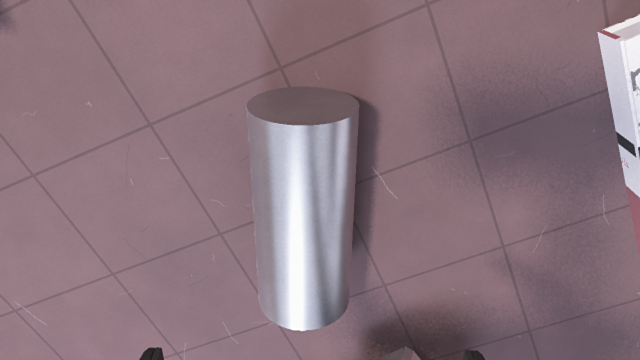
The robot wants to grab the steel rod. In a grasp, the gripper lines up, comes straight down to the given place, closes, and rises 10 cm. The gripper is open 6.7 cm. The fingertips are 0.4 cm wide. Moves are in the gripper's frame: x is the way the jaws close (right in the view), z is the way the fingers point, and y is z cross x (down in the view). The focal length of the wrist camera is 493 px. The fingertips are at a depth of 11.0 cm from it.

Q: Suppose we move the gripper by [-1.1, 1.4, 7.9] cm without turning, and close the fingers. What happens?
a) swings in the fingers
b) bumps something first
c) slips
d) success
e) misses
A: d

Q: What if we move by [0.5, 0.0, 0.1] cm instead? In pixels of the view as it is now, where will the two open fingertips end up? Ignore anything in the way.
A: [187, 350] and [485, 353]

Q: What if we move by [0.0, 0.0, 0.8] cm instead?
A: [173, 325] and [453, 327]

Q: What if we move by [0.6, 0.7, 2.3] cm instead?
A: [212, 306] and [459, 308]

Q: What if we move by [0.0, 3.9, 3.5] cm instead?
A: [209, 351] and [416, 353]

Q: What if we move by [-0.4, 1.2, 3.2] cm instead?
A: [185, 294] and [415, 296]

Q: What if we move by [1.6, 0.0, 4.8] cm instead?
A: [259, 230] and [475, 233]
